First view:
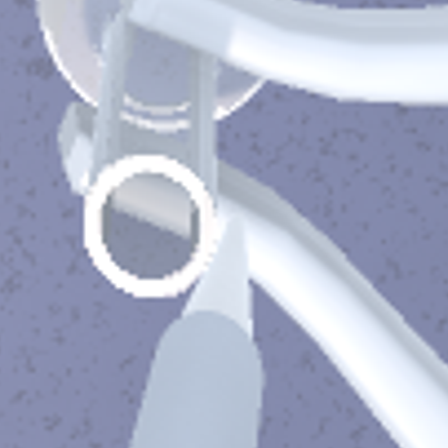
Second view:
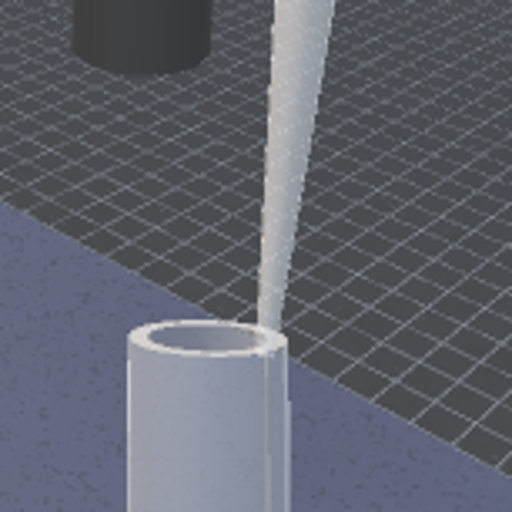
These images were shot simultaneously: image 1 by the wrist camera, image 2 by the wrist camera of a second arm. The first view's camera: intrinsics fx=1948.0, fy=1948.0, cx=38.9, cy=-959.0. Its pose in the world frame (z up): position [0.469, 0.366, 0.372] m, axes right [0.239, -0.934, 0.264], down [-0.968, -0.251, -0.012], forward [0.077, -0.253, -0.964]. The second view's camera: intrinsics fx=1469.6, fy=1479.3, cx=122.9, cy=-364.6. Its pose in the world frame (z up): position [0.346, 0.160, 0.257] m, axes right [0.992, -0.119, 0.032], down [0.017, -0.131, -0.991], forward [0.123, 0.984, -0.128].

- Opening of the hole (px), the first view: [150, 225]
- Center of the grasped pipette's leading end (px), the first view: [238, 220]
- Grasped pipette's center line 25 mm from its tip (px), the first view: [223, 294]
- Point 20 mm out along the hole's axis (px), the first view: [144, 329]
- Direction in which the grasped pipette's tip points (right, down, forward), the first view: [0.15, 0.30, 0.94]
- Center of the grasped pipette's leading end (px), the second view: [264, 356]
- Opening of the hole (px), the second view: [207, 337]
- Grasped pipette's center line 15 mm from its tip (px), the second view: [286, 159]
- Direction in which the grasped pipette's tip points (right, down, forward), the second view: [-0.16, 0.92, -0.36]
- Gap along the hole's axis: 0 mm
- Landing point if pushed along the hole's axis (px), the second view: [264, 360]
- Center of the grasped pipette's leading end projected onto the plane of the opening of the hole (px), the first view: [237, 218]
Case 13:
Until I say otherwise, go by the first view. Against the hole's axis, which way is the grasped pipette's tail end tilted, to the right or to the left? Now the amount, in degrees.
4 degrees left
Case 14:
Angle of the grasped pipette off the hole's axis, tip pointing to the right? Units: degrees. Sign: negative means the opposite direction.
4
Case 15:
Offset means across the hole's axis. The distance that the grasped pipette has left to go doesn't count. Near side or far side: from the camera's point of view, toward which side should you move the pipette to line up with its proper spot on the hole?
Far side
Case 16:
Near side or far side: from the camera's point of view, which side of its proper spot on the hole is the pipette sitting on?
Near side
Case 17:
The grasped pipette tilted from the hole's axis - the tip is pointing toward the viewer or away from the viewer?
Away
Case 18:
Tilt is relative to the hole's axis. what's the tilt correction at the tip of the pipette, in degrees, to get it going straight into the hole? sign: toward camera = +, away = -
+10°
